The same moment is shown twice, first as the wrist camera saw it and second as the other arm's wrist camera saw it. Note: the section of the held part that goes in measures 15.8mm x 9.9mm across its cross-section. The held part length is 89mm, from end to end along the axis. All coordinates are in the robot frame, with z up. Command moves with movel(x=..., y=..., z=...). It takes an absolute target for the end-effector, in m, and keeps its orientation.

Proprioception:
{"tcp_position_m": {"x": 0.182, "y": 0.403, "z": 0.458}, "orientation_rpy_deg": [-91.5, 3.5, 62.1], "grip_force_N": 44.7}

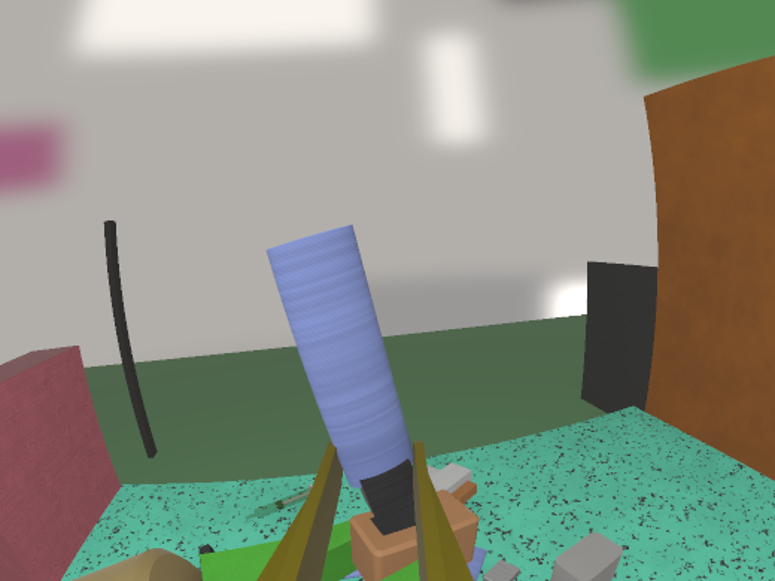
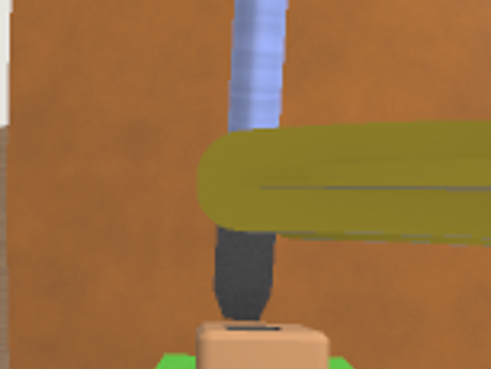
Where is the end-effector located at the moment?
{"x": 0.182, "y": 0.403, "z": 0.458}
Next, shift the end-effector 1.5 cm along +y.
movel(x=0.182, y=0.418, z=0.458)
